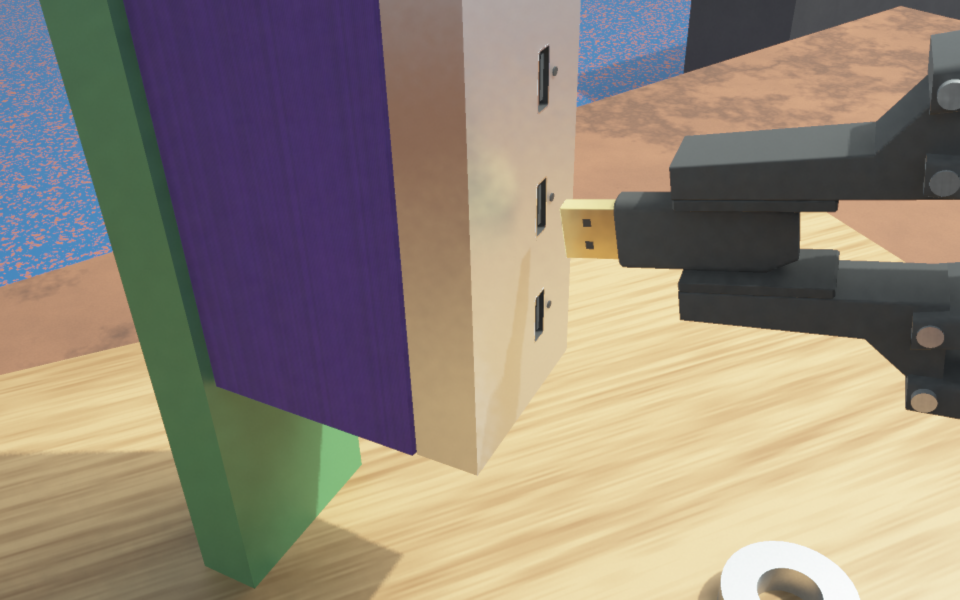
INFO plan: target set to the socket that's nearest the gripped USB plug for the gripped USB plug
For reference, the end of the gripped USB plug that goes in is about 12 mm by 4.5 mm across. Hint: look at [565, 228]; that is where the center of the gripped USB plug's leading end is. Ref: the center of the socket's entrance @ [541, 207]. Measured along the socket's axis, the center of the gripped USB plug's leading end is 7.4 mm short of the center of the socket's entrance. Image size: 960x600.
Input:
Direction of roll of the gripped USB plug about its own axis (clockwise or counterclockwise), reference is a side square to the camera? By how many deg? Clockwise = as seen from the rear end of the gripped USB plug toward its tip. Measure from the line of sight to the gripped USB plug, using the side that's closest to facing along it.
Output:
Counterclockwise, 27 deg
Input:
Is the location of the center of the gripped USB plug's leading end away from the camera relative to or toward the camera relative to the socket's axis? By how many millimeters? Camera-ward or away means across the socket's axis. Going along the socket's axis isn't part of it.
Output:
Toward, 2.5 mm
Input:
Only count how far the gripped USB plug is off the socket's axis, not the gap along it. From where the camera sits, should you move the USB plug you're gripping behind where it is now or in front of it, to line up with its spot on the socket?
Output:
Behind
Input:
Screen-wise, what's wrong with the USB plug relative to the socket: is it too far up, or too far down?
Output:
It's too far down on the screen.
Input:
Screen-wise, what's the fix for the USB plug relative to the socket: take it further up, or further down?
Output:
Take it further up on the screen.
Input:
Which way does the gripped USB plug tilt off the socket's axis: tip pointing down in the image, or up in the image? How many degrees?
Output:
Down, 11 deg
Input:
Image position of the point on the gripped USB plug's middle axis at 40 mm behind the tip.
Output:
[758, 232]
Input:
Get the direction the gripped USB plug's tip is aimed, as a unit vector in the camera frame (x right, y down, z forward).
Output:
[-0.91, -0.05, 0.40]
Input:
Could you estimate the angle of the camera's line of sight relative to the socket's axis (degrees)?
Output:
70 deg
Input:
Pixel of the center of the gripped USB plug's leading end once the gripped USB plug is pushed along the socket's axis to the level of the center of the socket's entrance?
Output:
[533, 221]
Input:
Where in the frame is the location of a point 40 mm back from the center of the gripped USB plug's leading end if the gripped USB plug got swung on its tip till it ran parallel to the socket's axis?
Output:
[753, 270]
